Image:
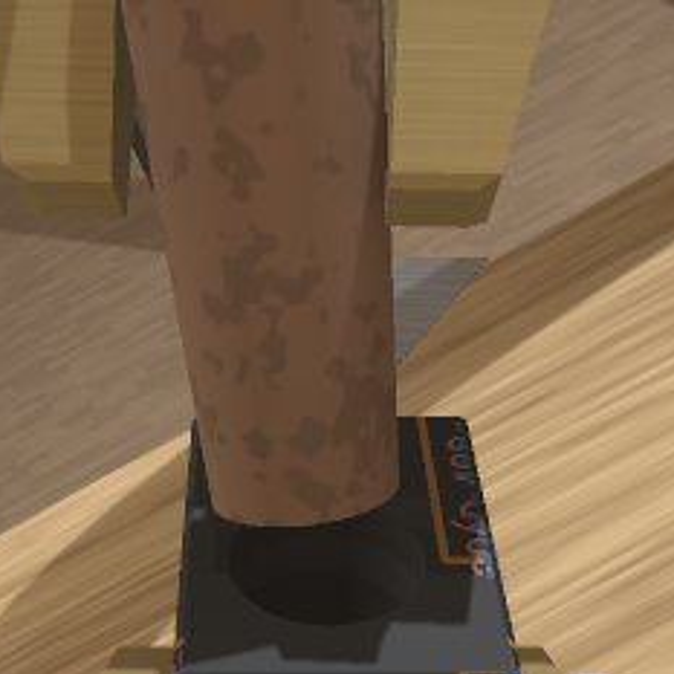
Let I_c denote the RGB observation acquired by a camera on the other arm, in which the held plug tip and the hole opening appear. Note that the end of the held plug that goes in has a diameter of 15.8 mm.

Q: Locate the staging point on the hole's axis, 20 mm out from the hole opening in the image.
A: (337, 329)

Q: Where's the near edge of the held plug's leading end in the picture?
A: (298, 526)

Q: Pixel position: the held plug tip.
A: (305, 490)

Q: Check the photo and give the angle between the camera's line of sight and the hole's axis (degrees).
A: 51

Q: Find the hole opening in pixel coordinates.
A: (326, 558)

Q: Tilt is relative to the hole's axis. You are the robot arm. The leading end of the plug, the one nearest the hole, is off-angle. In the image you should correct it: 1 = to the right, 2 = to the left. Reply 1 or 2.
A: 2

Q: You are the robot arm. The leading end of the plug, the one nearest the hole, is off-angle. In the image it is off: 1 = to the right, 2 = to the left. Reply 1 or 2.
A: 1

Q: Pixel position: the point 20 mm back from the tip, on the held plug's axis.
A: (274, 212)

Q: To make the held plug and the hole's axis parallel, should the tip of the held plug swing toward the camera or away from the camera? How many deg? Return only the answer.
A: 16° away

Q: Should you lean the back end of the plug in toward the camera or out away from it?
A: toward

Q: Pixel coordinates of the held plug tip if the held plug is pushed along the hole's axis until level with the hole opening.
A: (303, 555)

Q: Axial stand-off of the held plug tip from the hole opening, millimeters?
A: 6.3 mm
